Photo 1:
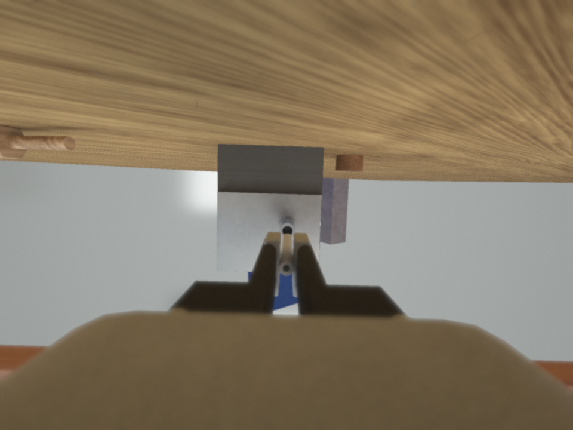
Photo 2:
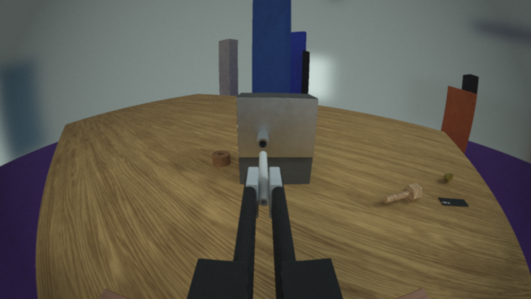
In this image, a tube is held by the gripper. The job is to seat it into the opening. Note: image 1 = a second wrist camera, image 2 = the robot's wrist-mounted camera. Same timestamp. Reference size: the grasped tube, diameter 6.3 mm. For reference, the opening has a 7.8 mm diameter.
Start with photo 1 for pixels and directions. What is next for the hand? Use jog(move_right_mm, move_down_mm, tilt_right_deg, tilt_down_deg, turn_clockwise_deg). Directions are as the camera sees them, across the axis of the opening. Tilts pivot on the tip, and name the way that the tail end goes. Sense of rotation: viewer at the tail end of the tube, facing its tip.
jog(0.1, -0.3, 0, 0, 0)
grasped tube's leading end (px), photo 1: (287,238)
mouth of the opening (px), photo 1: (287,231)
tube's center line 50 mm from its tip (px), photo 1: (286,258)
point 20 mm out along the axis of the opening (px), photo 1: (287,236)
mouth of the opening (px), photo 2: (262,144)
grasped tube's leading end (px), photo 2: (263,154)
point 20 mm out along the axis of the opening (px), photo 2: (262,152)
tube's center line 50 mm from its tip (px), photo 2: (263,186)
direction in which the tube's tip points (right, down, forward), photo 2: [-0.02, -0.38, 0.93]
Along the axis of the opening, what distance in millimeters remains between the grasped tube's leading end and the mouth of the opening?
Unclear from this far: probably 22 to 44 mm. A closer look would help.
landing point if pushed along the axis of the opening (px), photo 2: (262,143)
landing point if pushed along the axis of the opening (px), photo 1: (287,231)
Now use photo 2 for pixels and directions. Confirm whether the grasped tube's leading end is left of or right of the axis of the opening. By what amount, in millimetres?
0 mm
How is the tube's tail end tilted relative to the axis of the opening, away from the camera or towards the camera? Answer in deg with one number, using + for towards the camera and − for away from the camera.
0
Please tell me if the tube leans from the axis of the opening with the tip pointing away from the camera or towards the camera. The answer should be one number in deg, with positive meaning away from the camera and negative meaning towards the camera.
0
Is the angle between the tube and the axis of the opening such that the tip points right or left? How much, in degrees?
0°
